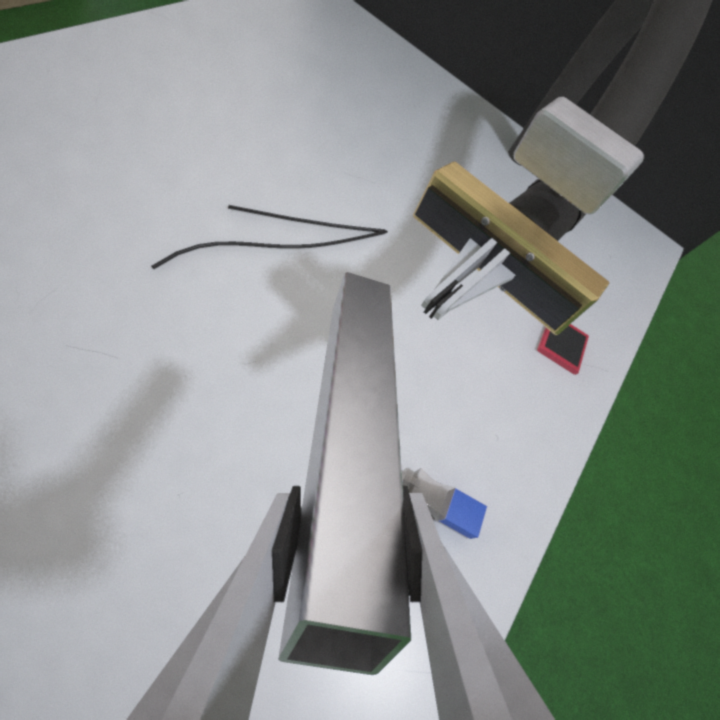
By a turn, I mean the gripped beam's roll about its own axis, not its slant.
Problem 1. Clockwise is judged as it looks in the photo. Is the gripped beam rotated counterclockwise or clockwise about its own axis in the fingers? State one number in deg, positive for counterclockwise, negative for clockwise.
-18
